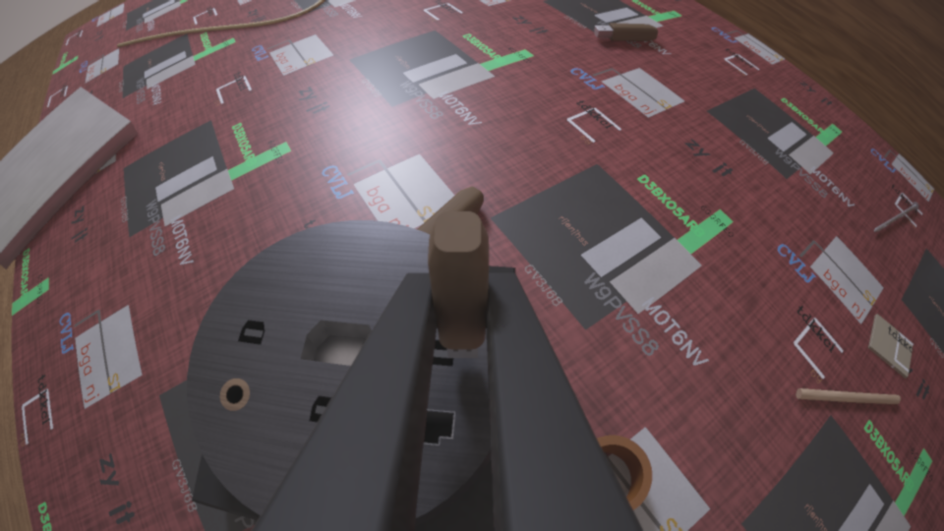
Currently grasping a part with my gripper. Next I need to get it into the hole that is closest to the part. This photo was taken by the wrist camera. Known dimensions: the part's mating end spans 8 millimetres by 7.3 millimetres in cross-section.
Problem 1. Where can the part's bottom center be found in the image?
(463, 346)

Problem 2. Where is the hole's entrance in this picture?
(439, 352)

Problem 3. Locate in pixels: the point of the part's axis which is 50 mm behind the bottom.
(458, 236)

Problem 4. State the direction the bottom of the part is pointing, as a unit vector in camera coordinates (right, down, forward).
[0.00, 0.55, 0.84]

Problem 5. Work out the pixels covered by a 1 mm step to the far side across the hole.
3.2

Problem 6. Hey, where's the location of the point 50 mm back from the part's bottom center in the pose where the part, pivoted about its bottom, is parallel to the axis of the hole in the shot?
(458, 236)

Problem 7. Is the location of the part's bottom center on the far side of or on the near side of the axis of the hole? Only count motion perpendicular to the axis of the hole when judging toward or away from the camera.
Near side

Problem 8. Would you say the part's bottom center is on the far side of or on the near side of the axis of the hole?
Near side

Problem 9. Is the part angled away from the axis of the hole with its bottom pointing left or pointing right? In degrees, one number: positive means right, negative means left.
0
